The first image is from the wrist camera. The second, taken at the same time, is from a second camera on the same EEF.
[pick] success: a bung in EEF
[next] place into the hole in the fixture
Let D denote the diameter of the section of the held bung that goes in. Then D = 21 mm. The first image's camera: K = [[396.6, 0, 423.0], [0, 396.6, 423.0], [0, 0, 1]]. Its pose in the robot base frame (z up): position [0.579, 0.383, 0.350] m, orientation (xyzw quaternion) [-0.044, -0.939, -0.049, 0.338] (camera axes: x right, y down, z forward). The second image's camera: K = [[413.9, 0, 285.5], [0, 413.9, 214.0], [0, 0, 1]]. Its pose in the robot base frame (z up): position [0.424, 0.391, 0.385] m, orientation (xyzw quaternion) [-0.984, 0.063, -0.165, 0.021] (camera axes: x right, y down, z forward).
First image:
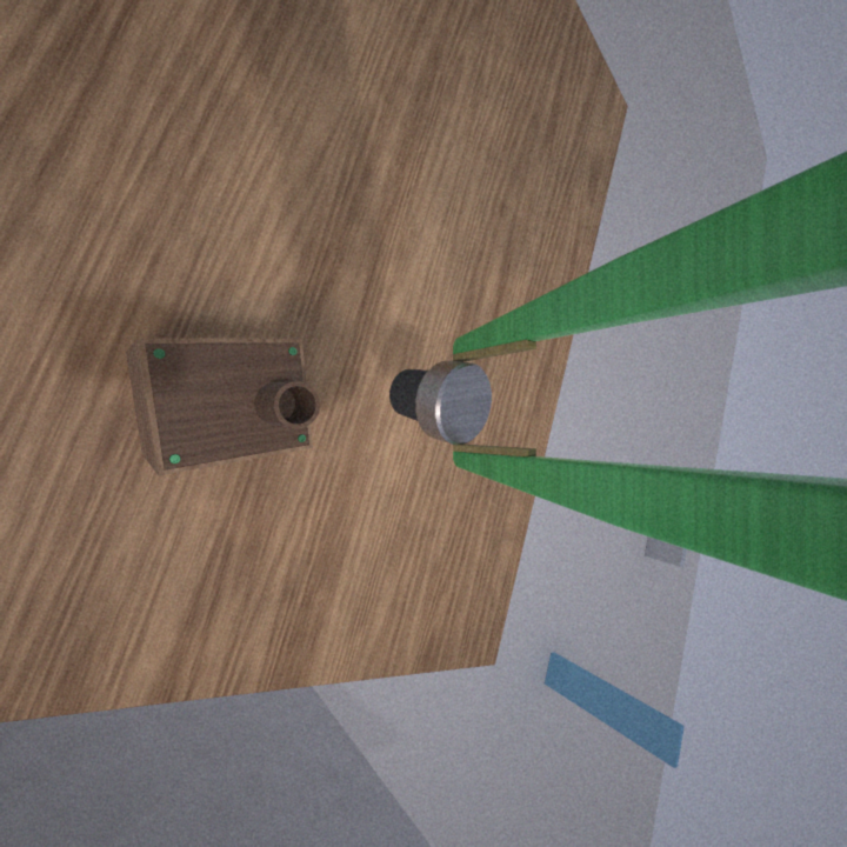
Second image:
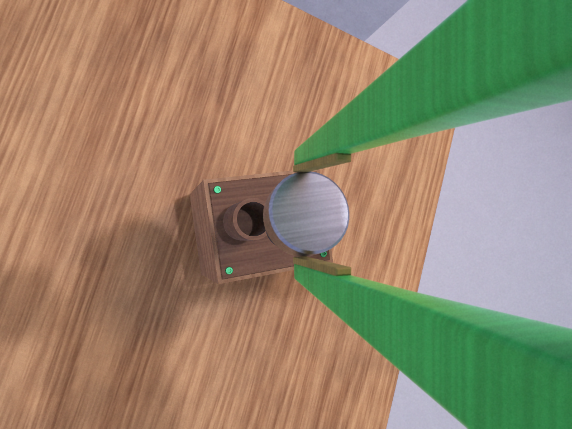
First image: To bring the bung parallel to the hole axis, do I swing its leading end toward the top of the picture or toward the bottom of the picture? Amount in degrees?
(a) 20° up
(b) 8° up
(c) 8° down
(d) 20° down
c

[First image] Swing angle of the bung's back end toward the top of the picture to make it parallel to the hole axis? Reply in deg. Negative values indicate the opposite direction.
+8

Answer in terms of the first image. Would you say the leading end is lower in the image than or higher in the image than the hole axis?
higher

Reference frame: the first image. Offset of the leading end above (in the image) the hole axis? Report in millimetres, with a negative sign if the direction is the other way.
+7.8

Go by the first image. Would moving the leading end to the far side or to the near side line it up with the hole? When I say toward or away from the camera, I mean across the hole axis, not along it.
near side

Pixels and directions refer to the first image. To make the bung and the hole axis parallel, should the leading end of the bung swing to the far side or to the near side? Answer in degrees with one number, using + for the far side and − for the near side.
+4

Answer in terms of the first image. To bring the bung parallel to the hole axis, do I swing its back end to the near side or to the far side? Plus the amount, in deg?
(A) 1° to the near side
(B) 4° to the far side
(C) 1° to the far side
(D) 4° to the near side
D

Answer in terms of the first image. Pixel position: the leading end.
(407, 392)

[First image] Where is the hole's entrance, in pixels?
(297, 405)

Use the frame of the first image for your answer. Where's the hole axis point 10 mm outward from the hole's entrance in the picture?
(305, 405)

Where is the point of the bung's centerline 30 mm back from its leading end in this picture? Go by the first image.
(463, 404)

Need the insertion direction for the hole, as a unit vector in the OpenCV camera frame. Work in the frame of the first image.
[-0.64, -0.06, 0.77]

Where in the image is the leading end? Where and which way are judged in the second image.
(287, 226)

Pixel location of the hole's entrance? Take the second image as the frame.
(253, 219)

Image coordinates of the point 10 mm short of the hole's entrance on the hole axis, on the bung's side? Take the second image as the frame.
(257, 218)

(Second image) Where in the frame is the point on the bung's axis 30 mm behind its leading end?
(309, 212)

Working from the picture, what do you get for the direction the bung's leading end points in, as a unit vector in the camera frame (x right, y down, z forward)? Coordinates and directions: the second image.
[-0.25, 0.19, 0.95]

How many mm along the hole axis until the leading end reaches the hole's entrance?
90.7 mm

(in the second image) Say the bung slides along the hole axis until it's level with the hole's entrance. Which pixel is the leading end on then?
(240, 231)

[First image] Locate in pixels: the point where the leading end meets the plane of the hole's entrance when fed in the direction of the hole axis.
(313, 392)
